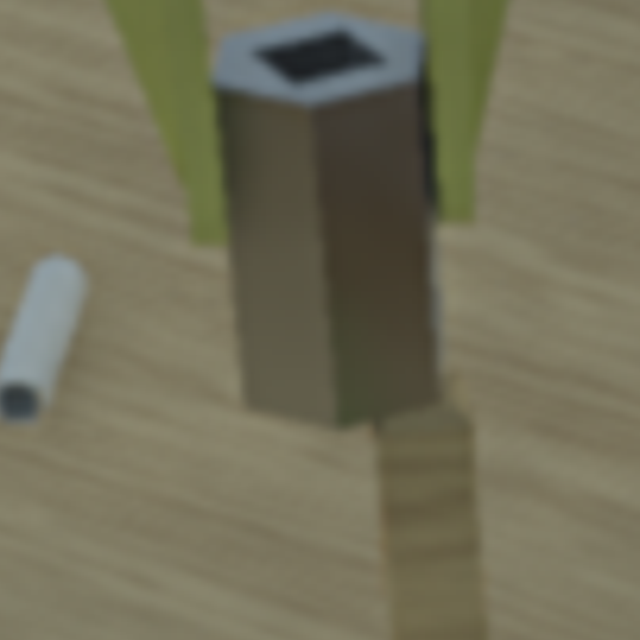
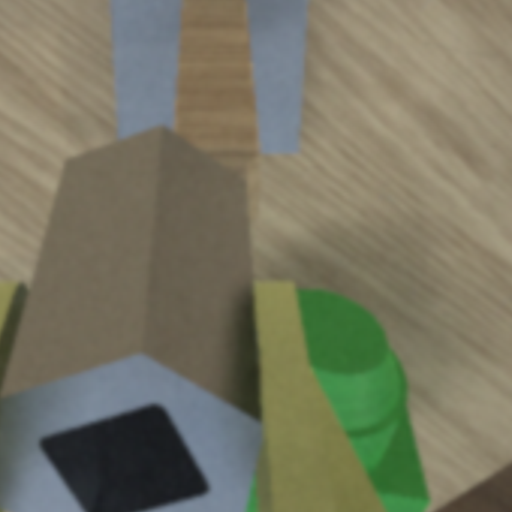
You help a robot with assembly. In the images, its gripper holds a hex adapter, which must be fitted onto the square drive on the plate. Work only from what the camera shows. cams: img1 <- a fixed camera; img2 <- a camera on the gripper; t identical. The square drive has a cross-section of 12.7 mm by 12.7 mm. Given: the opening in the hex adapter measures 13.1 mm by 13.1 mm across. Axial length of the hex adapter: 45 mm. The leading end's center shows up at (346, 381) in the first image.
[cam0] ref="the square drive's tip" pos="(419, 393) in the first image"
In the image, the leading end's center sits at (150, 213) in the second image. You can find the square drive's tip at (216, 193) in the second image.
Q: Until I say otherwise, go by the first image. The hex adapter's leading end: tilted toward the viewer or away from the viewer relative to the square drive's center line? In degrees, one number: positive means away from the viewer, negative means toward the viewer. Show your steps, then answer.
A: If it were straight, the hex adapter would be seen about 60° from end-on
It's seen about 63° from end-on
Its back end leans 63 - 60 = 3° away from the viewer, so its leading end points toward the viewer
Answer: -3
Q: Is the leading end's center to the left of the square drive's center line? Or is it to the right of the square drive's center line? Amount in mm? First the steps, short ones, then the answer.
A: Leading end at (346, 381), square drive at (419, 393)
Gap along the axis ≈ 3.4 mm
Pushed straight on, it lands at (348, 404)
Its miss has a component of 71.7 px to the left
Scale that way ≈ 7.82 px/mm
Offset = 71.7 / 7.82 = 9.2 mm
Answer: Left, 9.2 mm
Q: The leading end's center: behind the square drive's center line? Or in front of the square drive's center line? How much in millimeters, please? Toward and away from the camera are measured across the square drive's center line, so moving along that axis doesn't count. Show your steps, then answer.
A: The first image: leading end at (346, 381), square drive at (419, 393)
The second image: leading end at (150, 213), square drive at (216, 193)
Let g be the gap along the axis, d the offset away from the first image's camera, and s the offset to the right in the first image
s ≈ -9.2 mm
In the first image it looks 2.2 mm out along the axis: 0.87 g + 0.5 d + 0.01 s = 2.2
In the second image it looks 2.6 mm out along the axis: 0.56 g - 0.83 d + 0.05 s = 2.6
Solving: g = 3.4 mm, d = -1.4 mm
Answer: In front, 1.4 mm
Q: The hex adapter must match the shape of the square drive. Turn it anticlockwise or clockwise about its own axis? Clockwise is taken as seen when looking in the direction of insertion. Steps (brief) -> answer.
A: Across its leading end, its midline runs from (250, 408) to (440, 354)
Matched to the square drive, that would run from (240, 391) to (451, 371)
So it's rolled about 22° anticlockwise
Answer: Clockwise
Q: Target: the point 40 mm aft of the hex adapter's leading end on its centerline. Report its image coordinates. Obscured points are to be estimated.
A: (322, 94)
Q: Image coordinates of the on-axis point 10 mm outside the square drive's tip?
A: (414, 326)
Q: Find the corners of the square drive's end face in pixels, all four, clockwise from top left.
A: (375, 377), (456, 369), (463, 409), (382, 417)
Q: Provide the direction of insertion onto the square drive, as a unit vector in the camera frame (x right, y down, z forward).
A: [-0.01, 0.86, 0.51]
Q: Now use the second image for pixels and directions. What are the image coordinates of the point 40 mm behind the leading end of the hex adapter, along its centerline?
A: (129, 427)
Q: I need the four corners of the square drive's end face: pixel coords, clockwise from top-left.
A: (179, 162), (253, 162), (252, 223), (180, 223)
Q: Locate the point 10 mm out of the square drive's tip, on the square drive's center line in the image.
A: (216, 235)
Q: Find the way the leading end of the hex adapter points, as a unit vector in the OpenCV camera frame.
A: [0.00, -0.47, 0.88]
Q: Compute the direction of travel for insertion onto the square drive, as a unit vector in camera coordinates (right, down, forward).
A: [0.00, -0.51, 0.86]
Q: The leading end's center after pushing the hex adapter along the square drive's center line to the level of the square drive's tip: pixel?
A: (152, 199)
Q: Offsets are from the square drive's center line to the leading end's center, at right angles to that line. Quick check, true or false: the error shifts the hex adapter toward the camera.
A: False
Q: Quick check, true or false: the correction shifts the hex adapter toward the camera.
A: True
